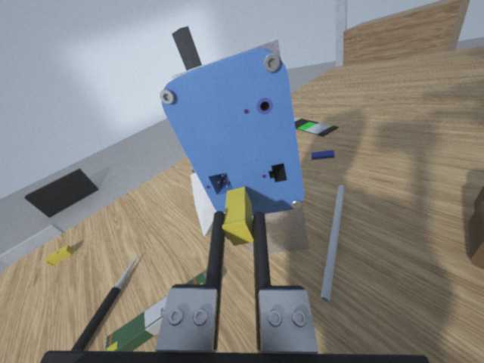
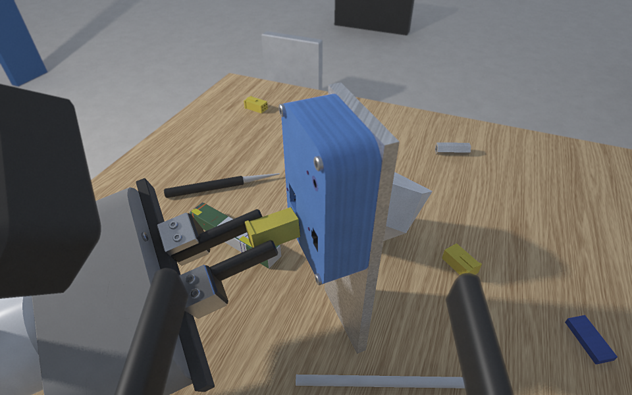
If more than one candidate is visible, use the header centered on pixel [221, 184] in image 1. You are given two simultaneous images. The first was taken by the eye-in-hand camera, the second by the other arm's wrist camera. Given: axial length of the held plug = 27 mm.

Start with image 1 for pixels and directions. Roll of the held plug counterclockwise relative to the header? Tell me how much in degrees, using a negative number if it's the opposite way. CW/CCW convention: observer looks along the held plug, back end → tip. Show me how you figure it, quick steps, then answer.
Across its tip, its midline runs from (231, 199) to (248, 194)
Matched to the header, that would run from (230, 198) to (248, 195)
So it's rolled about 2° counterclockwise
=> 2
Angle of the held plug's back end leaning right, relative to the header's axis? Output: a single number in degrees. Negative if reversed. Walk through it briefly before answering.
Tip at (239, 197)
20 mm back along its center line: (239, 223)
If it were straight, that would be at (236, 223)
The difference has a component of 2.5 px right
At about 1.92 px/mm, that's 2.5 / 1.92 = 1.3 mm
Its back end leans asin(1.3 / 20) = 4° that way, so its tip points left
=> 4
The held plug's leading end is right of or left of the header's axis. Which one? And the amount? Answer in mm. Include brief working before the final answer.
Tip at (239, 197), header at (221, 184)
Gap along the axis ≈ 1.4 mm
Pushed straight in, it lands at (239, 195)
Its miss has a component of 19.8 px right
Scale that way ≈ 1.67 px/mm
Offset = 19.8 / 1.67 = 11.9 mm
=> 11.9 mm right
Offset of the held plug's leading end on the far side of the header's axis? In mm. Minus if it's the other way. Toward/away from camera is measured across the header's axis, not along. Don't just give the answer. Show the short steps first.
Image 1: tip at (239, 197), header at (221, 184)
Image 2: tip at (295, 221), header at (292, 198)
Let g be the gap along the axis, d the offset away from image 1's camera, and s the offset to the right in image 1
s ≈ 11.9 mm
In image 1 it looks 5.0 mm out along the axis: 0.64 g + 0.77 d - 0.06 s = 5.0
In image 2 it looks 1.7 mm out along the axis: 0.97 g + 0.21 d - 0.08 s = 1.7
Solving: g = 1.4 mm, d = 6.3 mm
=> 6.3
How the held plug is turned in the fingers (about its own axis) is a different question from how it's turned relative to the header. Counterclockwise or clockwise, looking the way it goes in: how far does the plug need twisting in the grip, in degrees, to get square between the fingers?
clockwise, 19 degrees
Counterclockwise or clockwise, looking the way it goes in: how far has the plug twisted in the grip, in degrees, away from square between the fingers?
counterclockwise, 19 degrees
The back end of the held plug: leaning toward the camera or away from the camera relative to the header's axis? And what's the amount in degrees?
0°
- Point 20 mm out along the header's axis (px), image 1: (215, 209)
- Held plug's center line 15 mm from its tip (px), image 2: (271, 230)
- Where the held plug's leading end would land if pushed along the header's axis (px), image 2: (298, 221)
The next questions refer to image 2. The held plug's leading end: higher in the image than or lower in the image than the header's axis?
Lower
